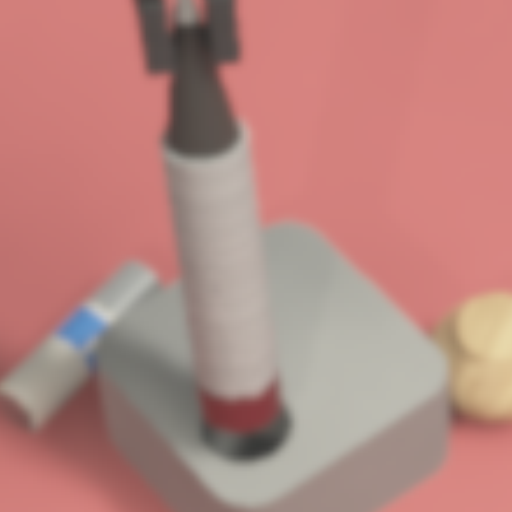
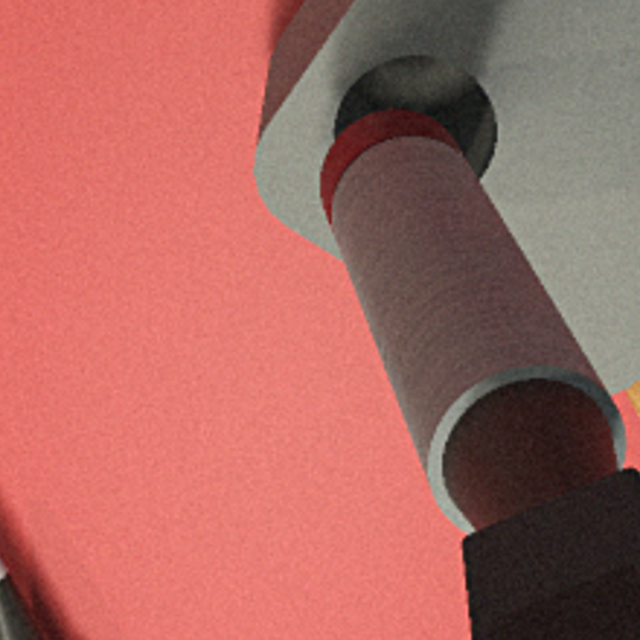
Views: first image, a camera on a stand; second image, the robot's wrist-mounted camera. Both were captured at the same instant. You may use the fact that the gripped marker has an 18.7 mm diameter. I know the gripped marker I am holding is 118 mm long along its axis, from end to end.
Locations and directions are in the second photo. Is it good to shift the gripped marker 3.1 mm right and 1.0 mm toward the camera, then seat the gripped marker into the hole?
Not yet. Tilt the gripped marker's back end 10° left and 5° away from the camera, pivoting on its leading end. Then make that move, and slide it straight in.
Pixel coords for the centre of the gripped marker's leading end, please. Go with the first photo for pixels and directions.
[242, 407]
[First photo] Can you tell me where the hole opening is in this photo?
[245, 424]
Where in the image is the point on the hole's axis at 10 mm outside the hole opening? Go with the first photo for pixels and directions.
[242, 399]
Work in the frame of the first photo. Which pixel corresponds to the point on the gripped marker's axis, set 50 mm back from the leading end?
[217, 236]
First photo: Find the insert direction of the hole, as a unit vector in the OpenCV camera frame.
[0.10, 0.64, 0.76]
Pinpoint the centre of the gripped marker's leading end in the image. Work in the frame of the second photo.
[391, 179]
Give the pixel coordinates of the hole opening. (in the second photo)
[415, 135]
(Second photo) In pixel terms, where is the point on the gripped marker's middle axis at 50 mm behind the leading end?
[469, 339]
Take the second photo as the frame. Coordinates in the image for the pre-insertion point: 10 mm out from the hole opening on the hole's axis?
[415, 167]
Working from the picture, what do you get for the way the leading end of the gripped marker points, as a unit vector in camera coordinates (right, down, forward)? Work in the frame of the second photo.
[-0.13, -0.53, 0.84]
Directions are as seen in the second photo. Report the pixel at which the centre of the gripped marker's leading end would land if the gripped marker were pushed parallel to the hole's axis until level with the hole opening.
[391, 142]
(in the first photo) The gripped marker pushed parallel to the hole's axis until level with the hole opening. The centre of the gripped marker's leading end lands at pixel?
[245, 436]
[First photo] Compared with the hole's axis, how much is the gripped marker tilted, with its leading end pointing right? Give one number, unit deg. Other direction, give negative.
1
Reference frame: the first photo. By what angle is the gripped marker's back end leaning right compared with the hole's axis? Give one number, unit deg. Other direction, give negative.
-1
